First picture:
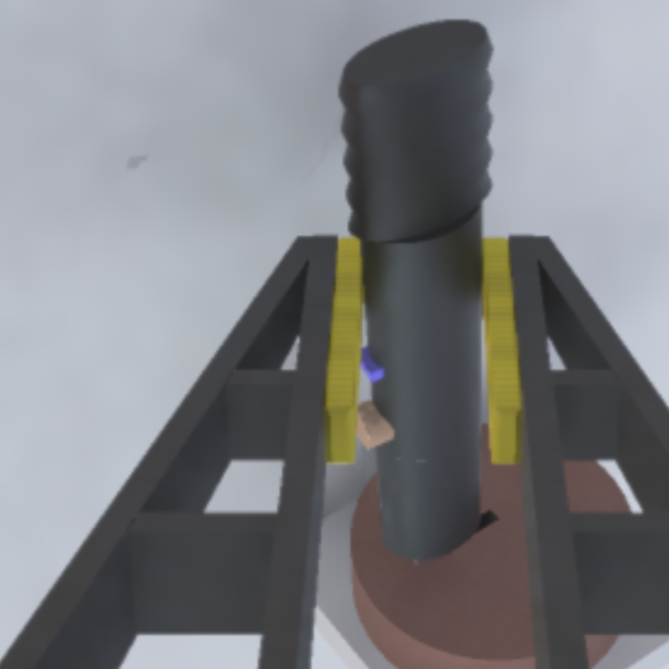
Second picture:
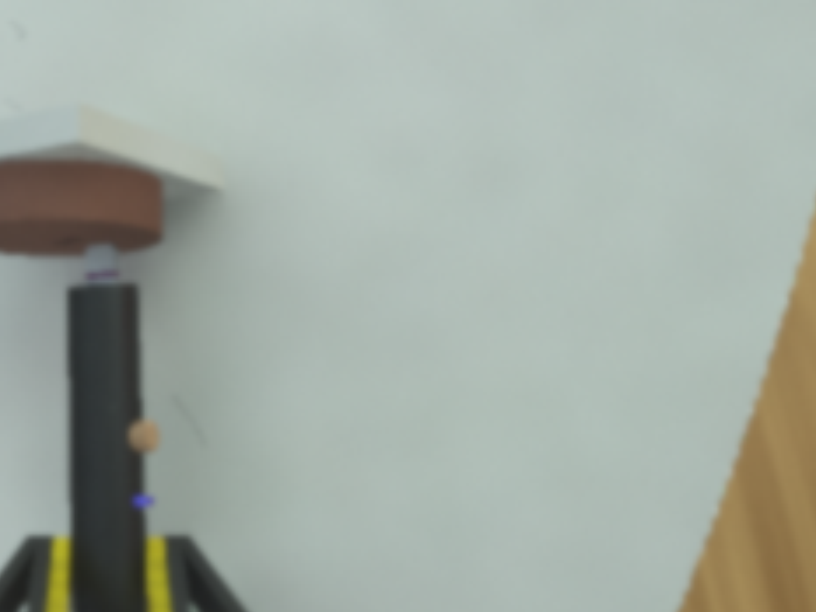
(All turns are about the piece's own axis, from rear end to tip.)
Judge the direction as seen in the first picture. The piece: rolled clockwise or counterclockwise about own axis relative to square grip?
counterclockwise
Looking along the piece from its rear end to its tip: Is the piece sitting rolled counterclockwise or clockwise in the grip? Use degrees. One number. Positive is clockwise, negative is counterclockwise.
-27
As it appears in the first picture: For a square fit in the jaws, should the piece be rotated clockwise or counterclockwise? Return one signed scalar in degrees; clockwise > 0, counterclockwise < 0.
27
